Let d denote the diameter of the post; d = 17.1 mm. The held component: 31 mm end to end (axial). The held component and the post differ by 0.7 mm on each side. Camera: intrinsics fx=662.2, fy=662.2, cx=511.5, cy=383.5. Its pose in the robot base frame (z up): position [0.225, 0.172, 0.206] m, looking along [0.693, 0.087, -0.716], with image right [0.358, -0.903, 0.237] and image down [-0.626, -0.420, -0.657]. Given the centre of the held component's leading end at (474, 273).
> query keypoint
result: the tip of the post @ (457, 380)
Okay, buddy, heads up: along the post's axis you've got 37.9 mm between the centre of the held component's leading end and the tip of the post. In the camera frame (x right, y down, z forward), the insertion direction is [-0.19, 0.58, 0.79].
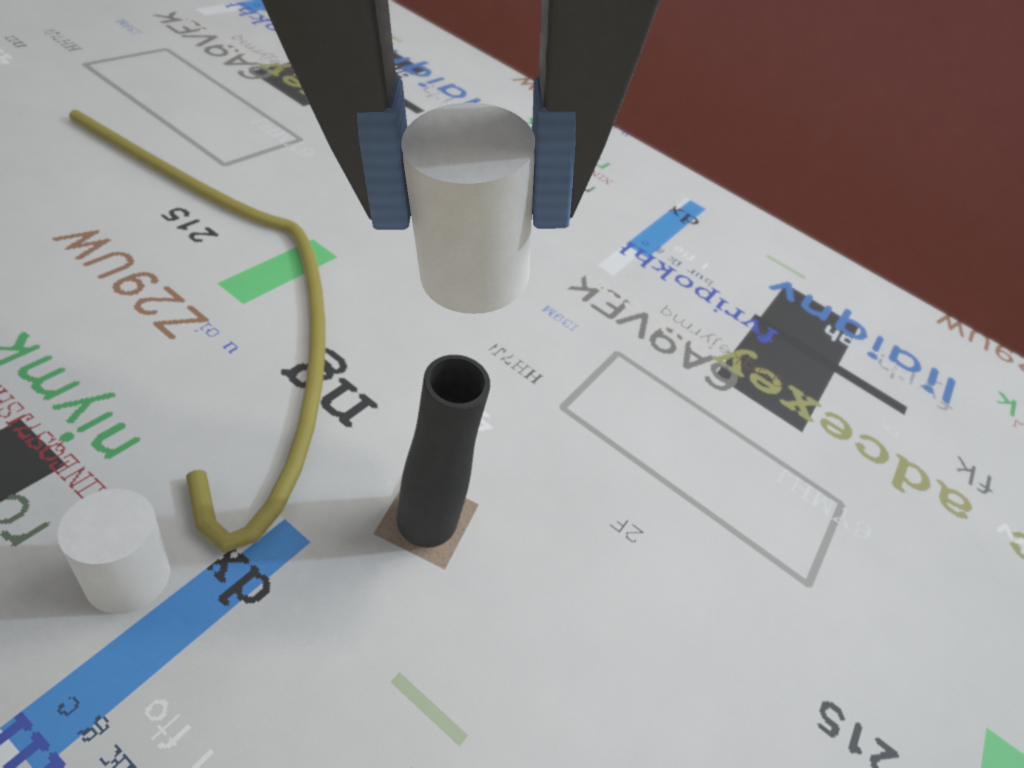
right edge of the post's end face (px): (490, 387)
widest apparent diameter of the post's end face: 68 px
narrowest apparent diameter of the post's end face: 54 px
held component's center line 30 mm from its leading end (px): (468, 146)
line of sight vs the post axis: 36°
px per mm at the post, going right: 4.0
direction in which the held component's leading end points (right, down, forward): [-0.01, 0.58, 0.82]
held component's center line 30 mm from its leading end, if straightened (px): (501, 147)
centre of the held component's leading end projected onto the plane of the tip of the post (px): (452, 381)
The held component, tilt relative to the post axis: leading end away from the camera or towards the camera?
away
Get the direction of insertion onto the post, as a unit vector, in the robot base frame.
[0.12, 0.00, -0.99]
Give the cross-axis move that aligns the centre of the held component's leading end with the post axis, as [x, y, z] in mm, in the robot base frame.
[0.8, -1.0, 0.1]
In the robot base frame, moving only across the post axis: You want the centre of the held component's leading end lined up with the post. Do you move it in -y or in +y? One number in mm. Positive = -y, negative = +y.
1.0
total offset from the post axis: 1.3 mm
